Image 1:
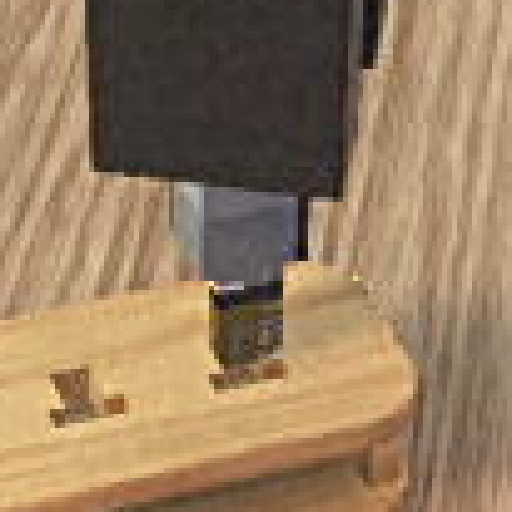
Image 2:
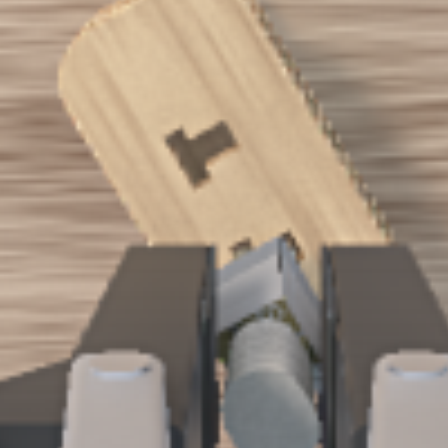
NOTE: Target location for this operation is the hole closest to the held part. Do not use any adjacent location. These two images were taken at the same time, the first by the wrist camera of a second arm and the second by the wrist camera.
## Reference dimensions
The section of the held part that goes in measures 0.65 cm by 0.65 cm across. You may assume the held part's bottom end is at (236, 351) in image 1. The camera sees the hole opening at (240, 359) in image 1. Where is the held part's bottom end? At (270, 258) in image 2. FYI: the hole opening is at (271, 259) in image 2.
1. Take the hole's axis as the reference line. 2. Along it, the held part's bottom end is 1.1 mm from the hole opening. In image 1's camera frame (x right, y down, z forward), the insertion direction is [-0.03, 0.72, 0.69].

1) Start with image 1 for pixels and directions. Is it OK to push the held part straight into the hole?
Yes. It's lined up and straight, so slide it straight in.
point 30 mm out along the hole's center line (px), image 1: (246, 93)
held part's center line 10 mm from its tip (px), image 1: (237, 266)
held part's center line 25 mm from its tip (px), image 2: (270, 326)
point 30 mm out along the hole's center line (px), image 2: (271, 342)
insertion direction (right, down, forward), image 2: [0.00, -0.15, 0.99]
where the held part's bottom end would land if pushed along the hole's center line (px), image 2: (270, 255)
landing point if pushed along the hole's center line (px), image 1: (235, 359)
